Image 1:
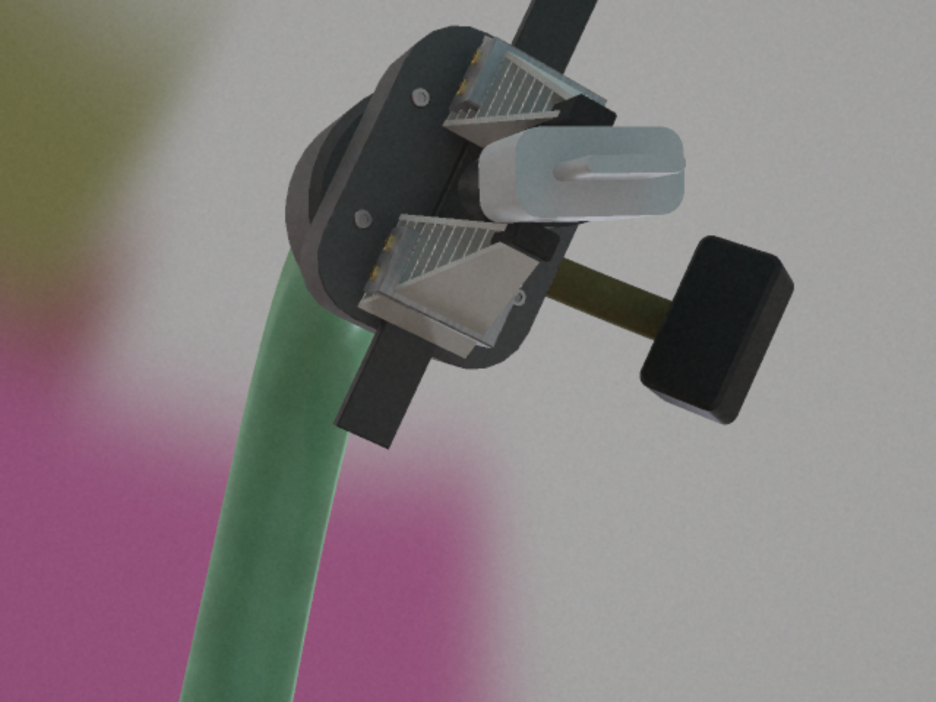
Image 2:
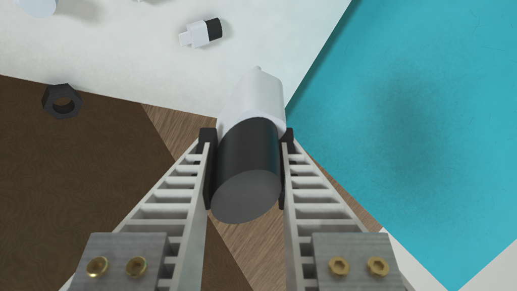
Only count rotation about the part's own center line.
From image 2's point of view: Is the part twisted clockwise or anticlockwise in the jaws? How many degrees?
28° clockwise
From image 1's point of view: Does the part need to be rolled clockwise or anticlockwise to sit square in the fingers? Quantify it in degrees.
28° clockwise
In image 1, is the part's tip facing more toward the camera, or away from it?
Toward
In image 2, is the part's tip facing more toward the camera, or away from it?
Away
